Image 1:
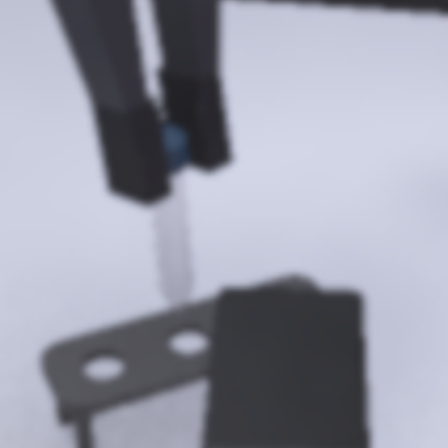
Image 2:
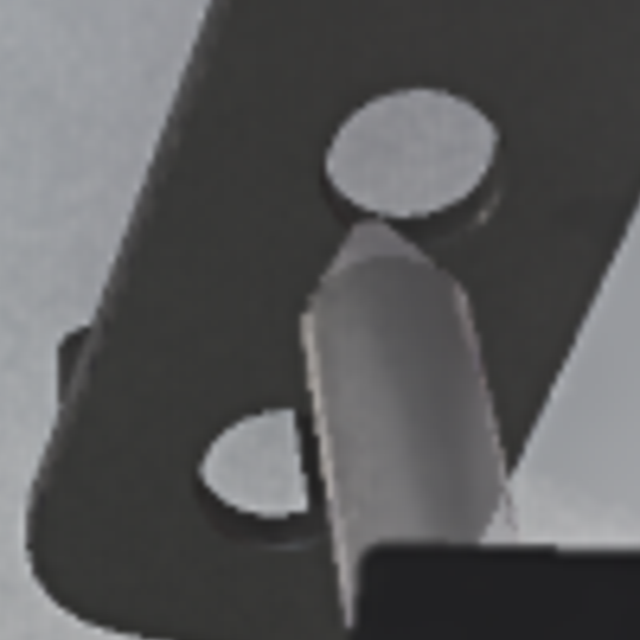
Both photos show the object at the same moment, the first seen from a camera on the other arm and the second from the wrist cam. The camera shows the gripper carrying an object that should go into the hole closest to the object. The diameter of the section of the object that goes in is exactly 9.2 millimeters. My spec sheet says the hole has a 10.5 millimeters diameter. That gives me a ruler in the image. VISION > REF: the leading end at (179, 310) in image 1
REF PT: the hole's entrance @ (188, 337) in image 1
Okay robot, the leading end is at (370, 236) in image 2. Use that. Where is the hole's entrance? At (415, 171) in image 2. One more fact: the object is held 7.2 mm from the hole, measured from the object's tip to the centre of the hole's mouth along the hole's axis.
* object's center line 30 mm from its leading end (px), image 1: (170, 219)
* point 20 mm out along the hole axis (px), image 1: (186, 277)
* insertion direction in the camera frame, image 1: [-0.04, 0.81, 0.59]
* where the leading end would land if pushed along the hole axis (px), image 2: (357, 171)
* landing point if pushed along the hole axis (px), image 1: (180, 331)
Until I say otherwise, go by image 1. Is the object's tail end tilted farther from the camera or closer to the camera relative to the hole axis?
closer
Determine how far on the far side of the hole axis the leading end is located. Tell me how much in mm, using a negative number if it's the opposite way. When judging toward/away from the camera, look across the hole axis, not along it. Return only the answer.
2.7
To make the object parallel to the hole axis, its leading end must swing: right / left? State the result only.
left
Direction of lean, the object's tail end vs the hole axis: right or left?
left
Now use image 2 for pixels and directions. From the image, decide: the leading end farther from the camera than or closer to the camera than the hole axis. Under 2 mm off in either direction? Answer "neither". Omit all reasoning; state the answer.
neither
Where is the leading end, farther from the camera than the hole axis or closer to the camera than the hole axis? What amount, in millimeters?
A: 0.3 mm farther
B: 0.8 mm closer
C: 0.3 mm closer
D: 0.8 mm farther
B
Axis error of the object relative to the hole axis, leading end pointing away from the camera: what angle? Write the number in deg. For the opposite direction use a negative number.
-3
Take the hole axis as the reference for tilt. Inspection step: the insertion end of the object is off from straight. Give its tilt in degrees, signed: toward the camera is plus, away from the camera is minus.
3°
